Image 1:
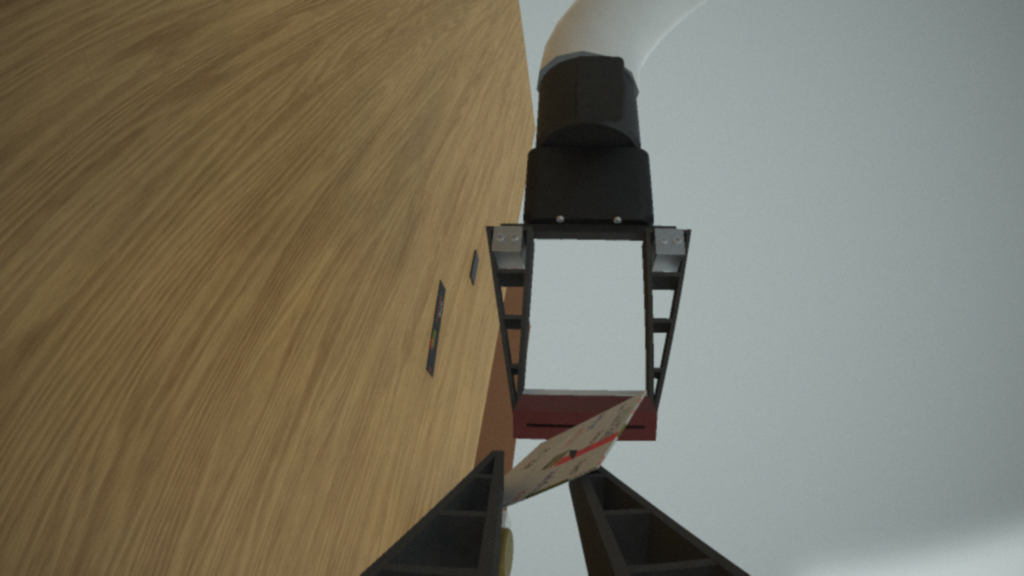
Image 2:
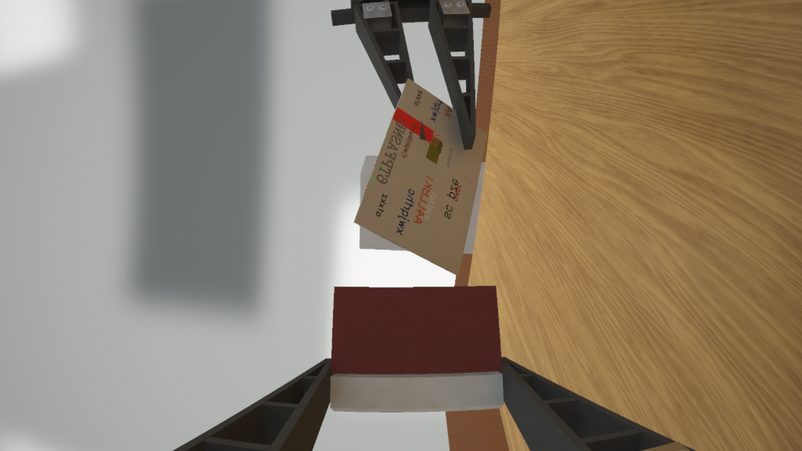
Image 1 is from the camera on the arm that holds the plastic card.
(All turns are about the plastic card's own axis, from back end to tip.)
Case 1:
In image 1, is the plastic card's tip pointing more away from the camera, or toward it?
Away
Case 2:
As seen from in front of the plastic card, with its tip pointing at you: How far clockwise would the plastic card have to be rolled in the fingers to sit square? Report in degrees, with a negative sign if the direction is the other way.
-32
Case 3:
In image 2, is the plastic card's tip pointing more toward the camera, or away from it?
Toward
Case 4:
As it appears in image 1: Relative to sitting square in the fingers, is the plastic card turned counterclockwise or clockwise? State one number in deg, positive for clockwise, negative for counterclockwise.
-32
